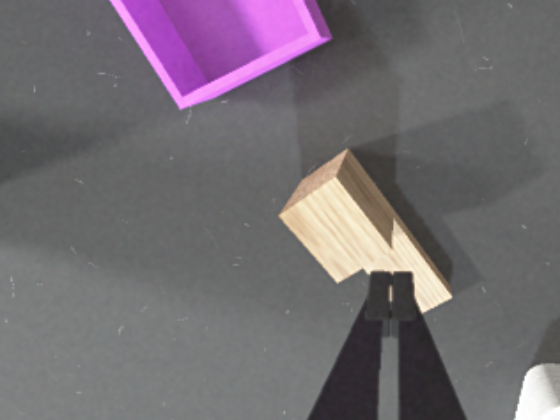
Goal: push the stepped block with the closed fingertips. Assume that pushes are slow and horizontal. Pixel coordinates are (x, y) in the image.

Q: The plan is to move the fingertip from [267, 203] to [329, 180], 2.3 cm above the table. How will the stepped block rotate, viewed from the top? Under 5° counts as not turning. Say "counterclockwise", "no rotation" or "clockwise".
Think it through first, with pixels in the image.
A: In the image, it goes mostly right.
The center of mass is at [360, 229].
The push's line passes above the center of mass.
Pushing right, above the center of mass, turns it clockwise.
Answer: clockwise
